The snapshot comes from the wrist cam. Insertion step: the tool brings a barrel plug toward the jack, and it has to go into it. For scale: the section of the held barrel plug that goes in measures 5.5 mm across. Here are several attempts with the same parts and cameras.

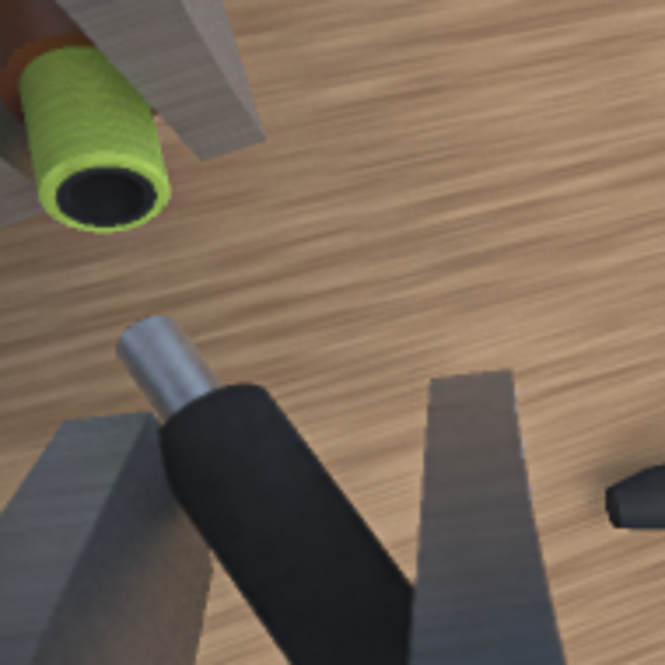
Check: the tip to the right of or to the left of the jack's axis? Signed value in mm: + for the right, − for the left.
0.6
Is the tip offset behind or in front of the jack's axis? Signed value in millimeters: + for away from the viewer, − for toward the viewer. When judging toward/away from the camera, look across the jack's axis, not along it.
2.1

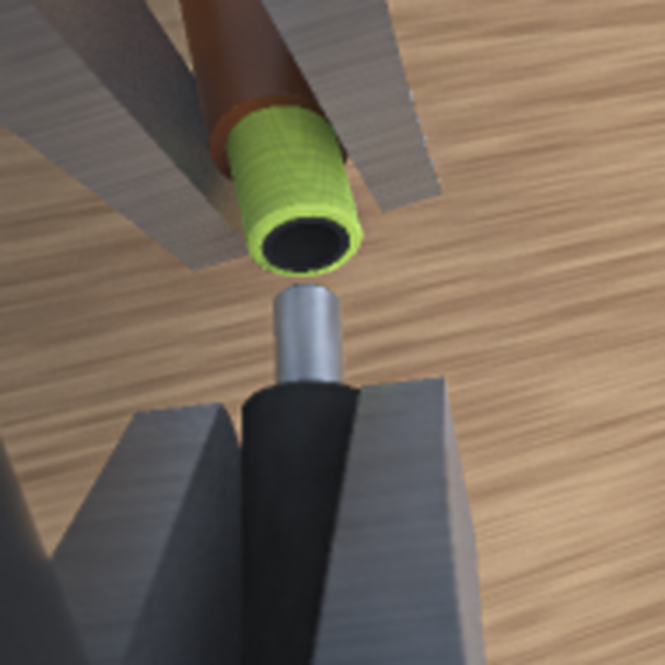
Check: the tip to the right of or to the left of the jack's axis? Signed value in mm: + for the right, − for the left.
-0.9
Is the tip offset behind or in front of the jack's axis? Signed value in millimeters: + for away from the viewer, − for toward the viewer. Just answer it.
-3.9

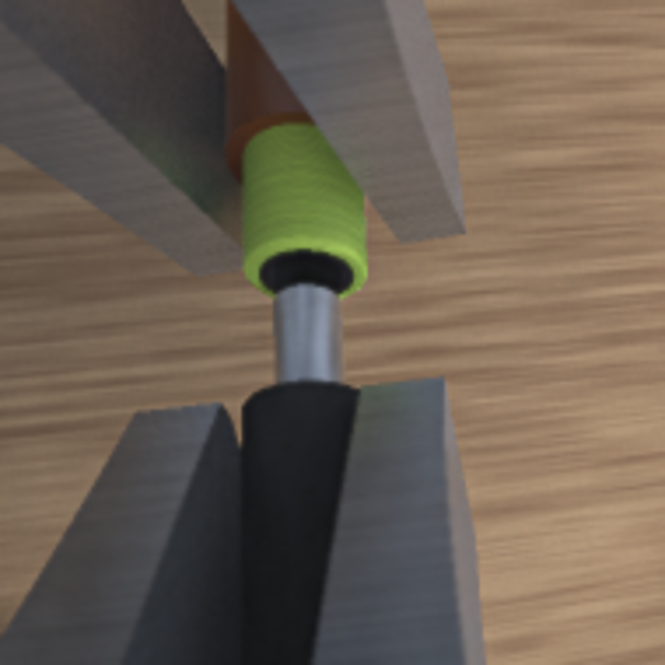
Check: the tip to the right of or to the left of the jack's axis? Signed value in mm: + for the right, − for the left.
0.0
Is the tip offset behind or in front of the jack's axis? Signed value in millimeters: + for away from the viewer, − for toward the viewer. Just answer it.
0.0

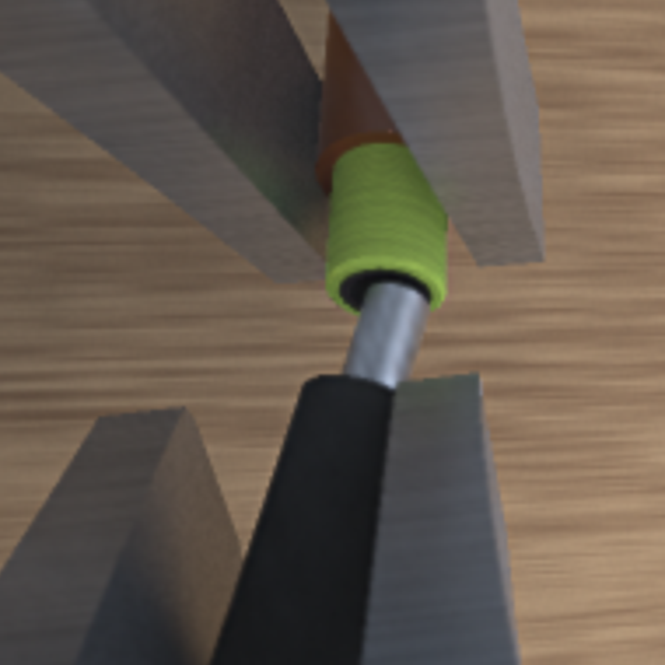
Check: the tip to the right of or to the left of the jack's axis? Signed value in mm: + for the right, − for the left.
1.3
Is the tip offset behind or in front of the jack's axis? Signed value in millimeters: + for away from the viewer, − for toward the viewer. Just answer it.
-1.1

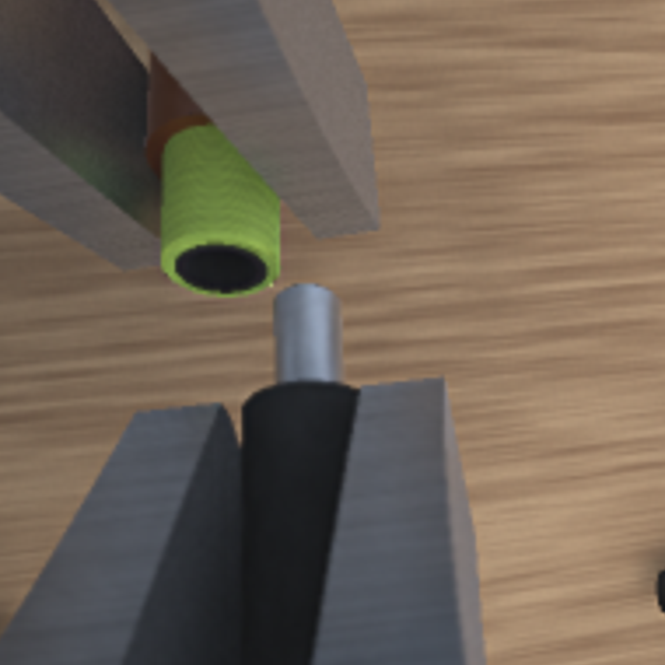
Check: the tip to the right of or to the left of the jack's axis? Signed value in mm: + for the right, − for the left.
7.1
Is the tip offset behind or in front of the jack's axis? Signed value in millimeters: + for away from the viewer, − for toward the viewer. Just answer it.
-6.6

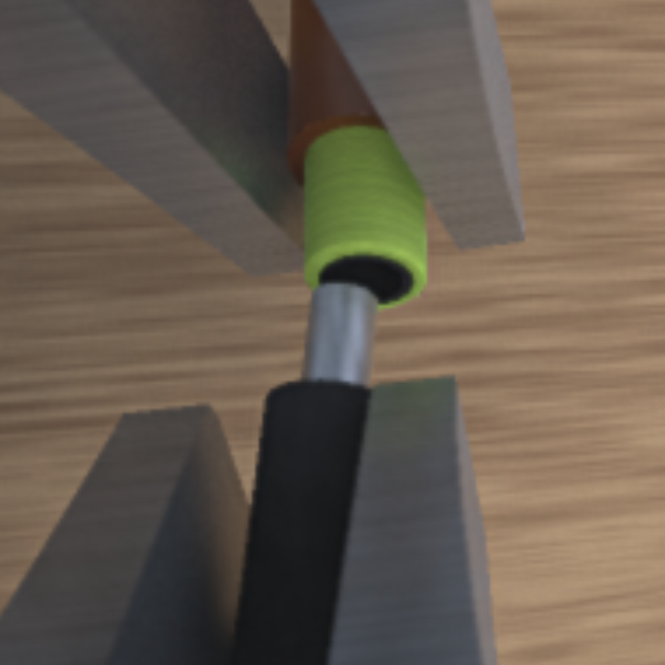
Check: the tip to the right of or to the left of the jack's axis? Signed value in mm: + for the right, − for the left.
-1.7
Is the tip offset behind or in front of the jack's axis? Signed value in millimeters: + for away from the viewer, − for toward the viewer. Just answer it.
1.4

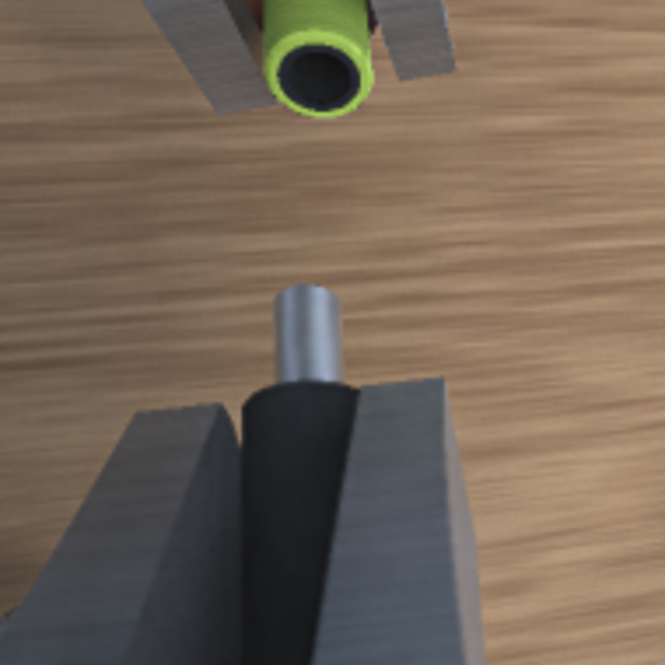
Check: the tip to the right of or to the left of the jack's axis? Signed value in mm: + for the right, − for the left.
-2.0
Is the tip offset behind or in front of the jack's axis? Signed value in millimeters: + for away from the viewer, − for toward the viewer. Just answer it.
1.0

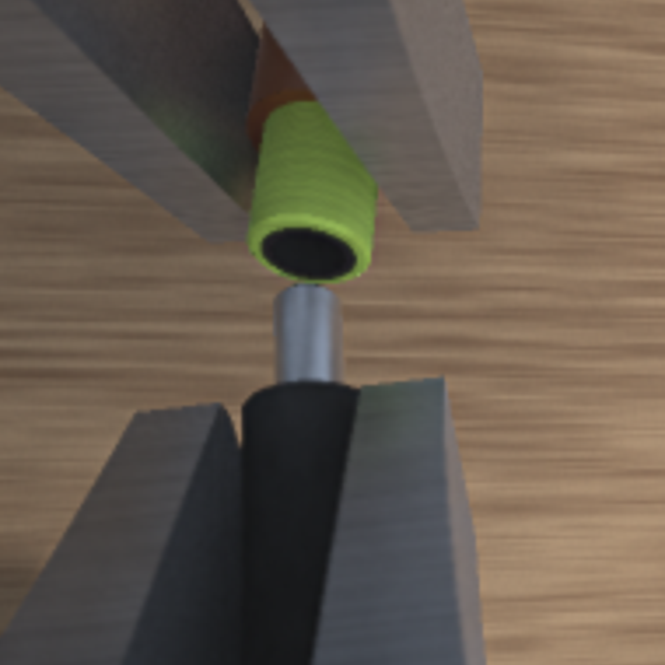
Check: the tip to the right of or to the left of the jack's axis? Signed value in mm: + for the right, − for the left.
0.3
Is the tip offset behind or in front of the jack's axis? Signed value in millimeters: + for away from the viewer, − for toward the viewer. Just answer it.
1.3
